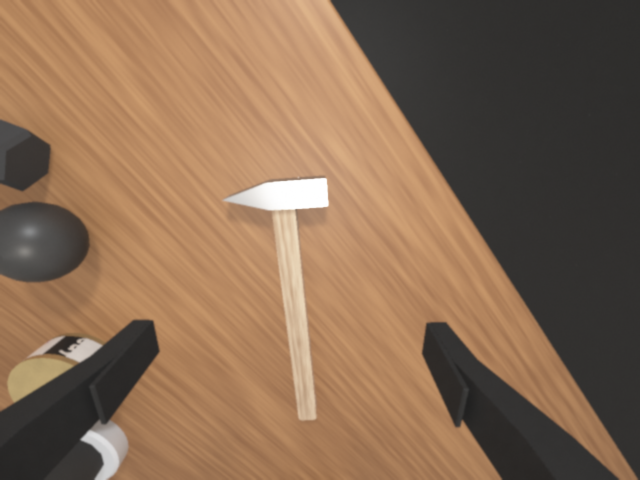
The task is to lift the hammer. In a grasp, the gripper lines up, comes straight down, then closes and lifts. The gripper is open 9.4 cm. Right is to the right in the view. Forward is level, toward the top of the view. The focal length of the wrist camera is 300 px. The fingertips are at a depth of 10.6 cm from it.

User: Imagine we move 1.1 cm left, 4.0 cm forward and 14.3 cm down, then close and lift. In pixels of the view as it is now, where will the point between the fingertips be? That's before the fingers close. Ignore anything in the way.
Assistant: (291, 172)

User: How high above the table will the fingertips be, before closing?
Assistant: 1.4 cm

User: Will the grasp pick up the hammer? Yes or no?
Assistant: No
